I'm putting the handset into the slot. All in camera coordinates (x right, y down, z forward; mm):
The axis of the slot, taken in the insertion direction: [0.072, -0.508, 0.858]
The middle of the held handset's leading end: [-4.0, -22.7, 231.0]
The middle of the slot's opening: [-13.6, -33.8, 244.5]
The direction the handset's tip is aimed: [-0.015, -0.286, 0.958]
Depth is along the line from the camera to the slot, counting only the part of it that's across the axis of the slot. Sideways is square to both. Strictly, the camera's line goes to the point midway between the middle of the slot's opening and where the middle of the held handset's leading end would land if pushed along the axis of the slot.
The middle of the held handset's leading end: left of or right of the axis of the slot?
right
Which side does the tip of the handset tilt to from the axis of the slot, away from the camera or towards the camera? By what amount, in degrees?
away, 15°
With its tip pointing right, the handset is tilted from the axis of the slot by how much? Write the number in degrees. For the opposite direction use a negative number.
-1
